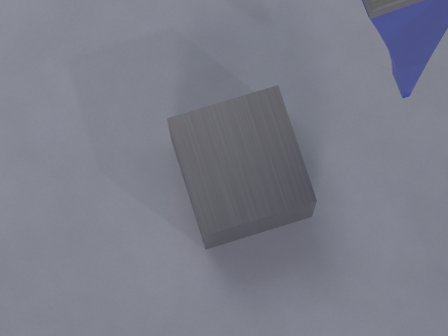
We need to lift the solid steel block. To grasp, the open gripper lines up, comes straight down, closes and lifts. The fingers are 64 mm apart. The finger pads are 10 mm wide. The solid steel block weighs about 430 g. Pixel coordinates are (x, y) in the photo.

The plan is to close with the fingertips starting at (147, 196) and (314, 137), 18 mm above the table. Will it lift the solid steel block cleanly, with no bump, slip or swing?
Yes.
